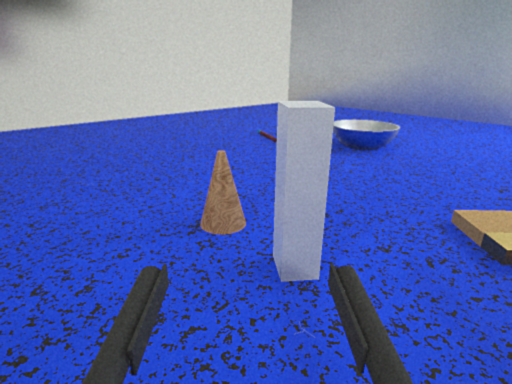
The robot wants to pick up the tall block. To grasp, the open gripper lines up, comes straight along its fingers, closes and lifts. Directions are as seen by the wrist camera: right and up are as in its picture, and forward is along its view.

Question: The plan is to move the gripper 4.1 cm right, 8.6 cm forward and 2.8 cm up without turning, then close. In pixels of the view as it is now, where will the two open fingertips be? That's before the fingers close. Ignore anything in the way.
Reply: (264, 199) and (361, 199)

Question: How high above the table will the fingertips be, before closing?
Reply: 5.2 cm

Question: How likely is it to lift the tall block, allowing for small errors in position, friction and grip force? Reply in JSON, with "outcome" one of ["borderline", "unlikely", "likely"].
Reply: {"outcome": "likely"}
